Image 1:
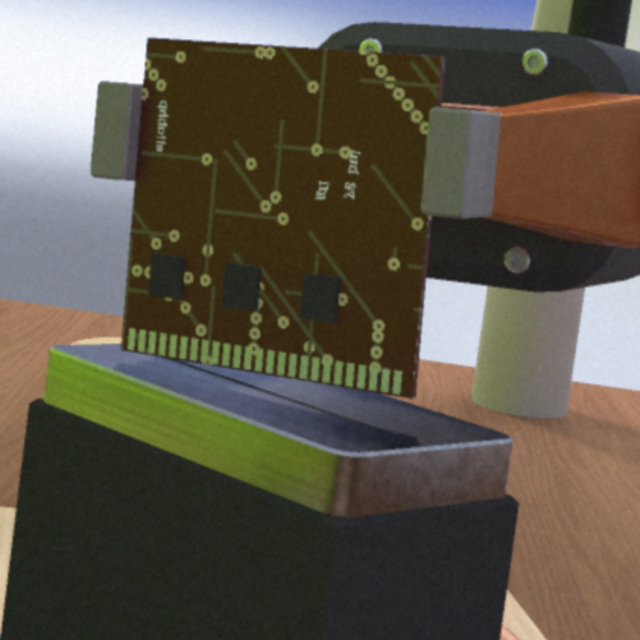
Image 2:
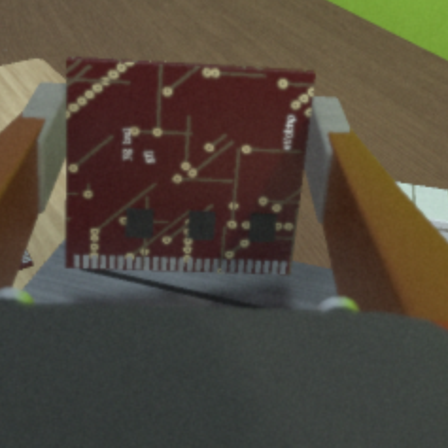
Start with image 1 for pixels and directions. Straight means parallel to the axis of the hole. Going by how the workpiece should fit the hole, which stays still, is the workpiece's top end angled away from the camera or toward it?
The top end is angled 2.0 degrees away from the camera.
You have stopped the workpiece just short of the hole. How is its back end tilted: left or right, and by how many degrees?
Left, 2.6°
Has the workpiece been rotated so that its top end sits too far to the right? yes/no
no
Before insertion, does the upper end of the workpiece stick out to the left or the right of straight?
left
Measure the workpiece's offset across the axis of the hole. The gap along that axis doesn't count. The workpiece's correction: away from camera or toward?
Away from the camera.
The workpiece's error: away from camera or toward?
Toward the camera.
